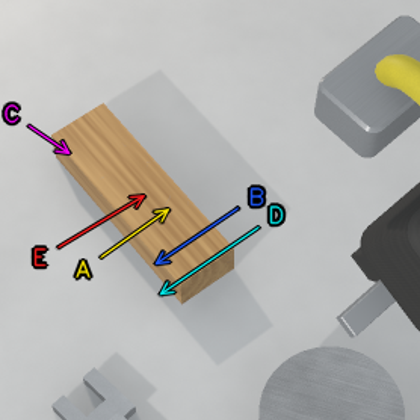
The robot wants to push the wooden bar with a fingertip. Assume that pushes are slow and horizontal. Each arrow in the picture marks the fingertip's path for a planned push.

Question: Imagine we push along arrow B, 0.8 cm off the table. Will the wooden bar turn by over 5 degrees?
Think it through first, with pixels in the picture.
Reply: The push goes from (237, 208) to (156, 263).
In the picture, it goes mostly left.
The center of mass is at (141, 201). Projected to the push's height, it's at (142, 205).
The push's line passes below the center of mass.
Pushing left, below the center of mass, turns it clockwise.
Answer: Yes
